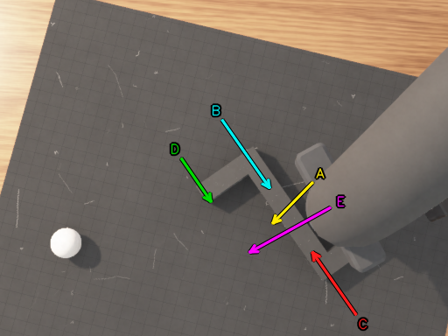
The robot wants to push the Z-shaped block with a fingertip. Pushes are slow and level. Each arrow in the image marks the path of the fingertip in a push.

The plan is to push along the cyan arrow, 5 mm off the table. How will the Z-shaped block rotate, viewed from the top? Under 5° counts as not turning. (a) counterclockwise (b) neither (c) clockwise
b
